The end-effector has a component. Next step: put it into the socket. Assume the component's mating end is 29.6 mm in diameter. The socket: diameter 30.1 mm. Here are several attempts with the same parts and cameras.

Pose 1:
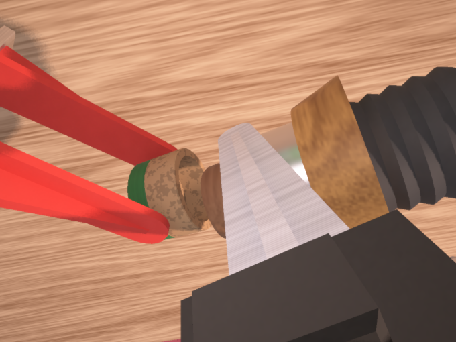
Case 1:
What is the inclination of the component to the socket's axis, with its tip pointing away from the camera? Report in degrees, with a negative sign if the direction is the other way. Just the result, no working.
1
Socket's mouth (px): x=196, y=188

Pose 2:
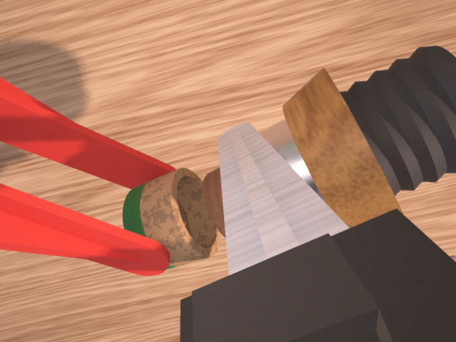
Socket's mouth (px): x=198, y=211

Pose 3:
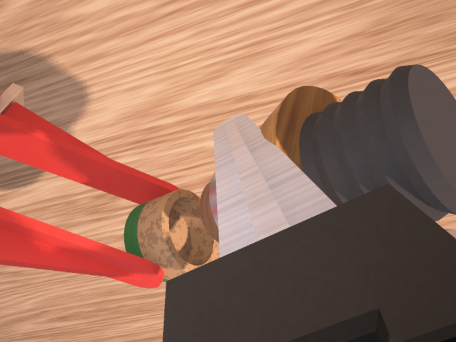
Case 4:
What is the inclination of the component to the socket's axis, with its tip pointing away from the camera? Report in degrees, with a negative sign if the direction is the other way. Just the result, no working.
17
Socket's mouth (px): x=192, y=230

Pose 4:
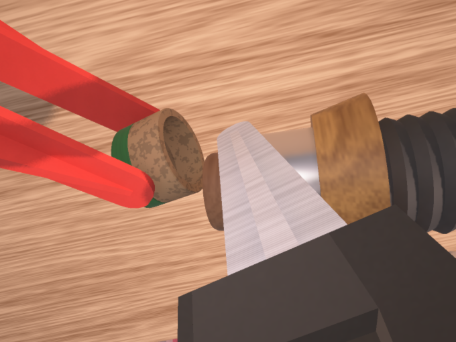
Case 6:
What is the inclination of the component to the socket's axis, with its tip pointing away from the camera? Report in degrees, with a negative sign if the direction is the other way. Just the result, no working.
-6
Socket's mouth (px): x=184, y=149

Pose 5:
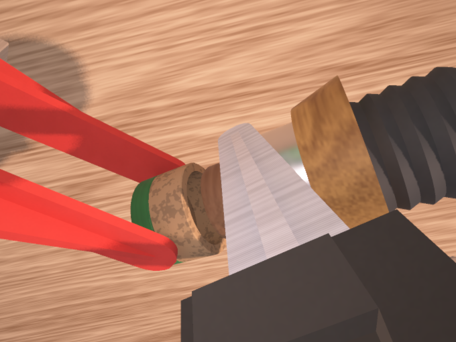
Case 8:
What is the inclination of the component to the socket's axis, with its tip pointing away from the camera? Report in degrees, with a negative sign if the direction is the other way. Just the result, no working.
0
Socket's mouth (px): x=206, y=207
